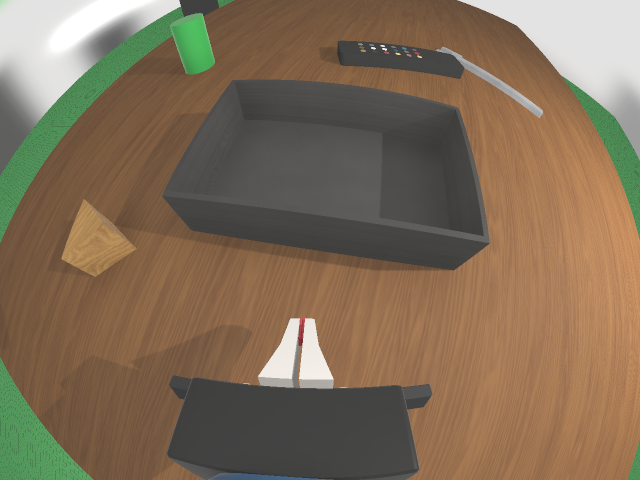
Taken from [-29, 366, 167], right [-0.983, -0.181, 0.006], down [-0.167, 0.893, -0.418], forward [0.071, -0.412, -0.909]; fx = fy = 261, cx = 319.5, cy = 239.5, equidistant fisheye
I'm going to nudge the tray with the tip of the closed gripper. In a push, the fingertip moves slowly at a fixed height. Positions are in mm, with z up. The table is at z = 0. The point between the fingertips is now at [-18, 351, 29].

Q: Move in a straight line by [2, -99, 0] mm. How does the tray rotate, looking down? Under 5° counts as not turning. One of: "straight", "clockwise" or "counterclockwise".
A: straight

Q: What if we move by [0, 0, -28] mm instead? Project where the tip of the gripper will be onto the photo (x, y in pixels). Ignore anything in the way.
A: [305, 327]

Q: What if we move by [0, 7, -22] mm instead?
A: [302, 337]
